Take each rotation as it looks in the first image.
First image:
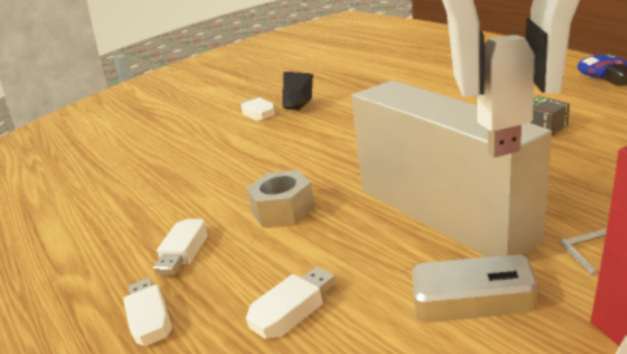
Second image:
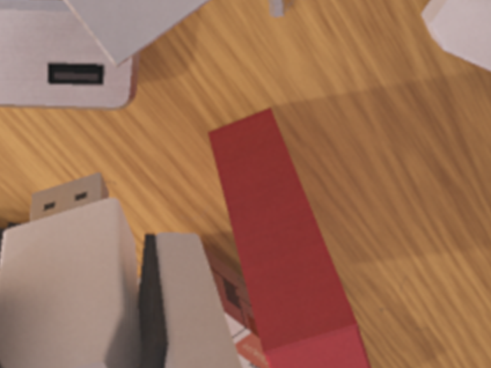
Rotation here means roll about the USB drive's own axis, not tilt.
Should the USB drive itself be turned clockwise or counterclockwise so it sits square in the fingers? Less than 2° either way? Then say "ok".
Clockwise
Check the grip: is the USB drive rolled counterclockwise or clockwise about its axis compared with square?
Counterclockwise
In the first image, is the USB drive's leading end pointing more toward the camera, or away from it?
Away
